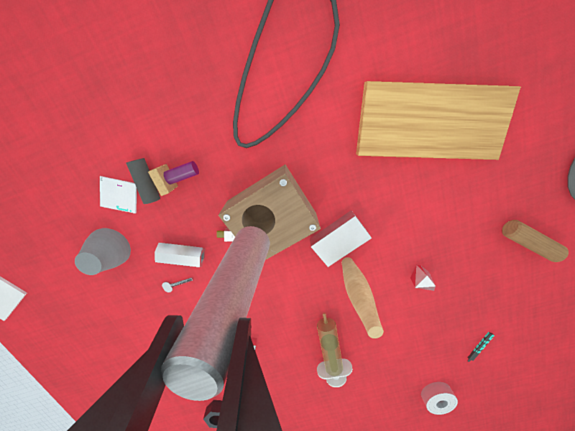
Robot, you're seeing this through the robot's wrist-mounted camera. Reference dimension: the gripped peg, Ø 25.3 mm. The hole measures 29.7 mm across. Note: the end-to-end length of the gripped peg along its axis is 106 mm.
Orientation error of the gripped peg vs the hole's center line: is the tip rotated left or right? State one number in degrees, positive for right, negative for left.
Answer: 5.8
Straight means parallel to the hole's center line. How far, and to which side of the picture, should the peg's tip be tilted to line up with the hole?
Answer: 5.8° to the left
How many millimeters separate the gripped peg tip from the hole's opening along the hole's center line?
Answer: 45.4 mm
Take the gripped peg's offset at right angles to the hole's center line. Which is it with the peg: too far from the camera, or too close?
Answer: Too close to the camera, 2.8 mm.
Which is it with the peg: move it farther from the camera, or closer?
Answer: Move it farther from the camera, 2.8 mm.
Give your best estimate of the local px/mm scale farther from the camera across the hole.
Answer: 1.0
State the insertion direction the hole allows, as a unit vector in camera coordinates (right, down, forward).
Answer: [-0.01, -0.36, 0.93]
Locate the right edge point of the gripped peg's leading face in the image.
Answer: (267, 244)
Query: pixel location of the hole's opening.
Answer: (258, 220)
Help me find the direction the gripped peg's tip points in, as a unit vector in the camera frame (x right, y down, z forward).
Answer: [0.12, -0.43, 0.89]
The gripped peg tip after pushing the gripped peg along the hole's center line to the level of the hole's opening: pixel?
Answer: (258, 217)
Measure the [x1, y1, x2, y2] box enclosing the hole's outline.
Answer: [241, 204, 275, 235]
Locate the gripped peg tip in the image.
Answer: (253, 240)
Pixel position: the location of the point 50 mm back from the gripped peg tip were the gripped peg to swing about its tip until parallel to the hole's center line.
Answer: (243, 280)
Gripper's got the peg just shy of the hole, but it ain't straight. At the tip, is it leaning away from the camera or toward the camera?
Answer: Toward
